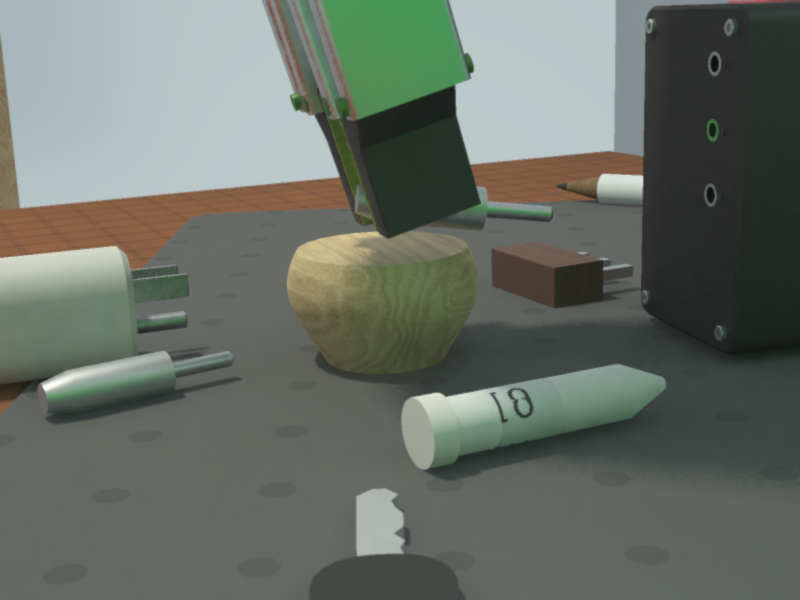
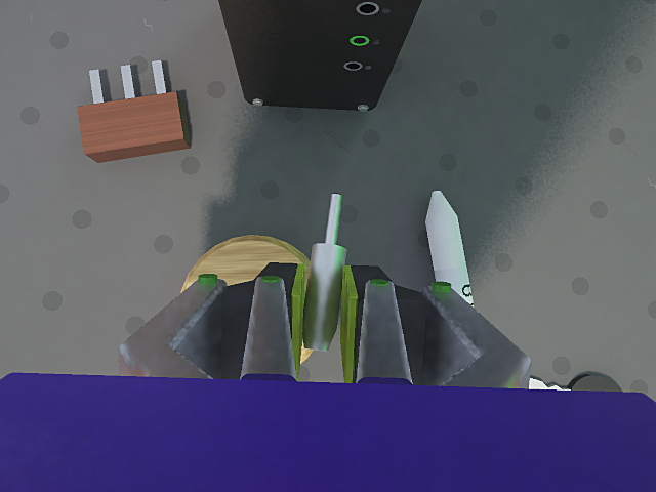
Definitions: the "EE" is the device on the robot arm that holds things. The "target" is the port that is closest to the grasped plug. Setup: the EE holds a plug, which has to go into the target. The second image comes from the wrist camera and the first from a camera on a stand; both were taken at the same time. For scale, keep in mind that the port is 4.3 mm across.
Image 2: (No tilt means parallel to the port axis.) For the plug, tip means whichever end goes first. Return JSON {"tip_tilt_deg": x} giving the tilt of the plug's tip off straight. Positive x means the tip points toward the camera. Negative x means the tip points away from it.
{"tip_tilt_deg": -9}
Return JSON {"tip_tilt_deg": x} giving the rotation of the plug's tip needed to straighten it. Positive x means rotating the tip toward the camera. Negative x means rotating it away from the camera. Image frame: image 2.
{"tip_tilt_deg": 9}
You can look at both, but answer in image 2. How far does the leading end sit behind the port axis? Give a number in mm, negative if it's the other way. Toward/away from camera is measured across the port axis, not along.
2
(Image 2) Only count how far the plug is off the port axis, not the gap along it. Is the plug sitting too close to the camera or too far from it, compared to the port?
Too far
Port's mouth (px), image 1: [710, 195]
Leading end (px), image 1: [551, 214]
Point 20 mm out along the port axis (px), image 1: [639, 200]
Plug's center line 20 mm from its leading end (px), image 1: [474, 208]
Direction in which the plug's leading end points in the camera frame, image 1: [0.98, 0.06, 0.18]
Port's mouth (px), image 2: [353, 66]
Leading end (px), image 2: [336, 194]
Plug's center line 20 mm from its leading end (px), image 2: [328, 254]
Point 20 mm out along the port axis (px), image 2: [351, 125]
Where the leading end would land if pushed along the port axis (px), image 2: [340, 68]
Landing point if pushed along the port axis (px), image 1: [702, 202]
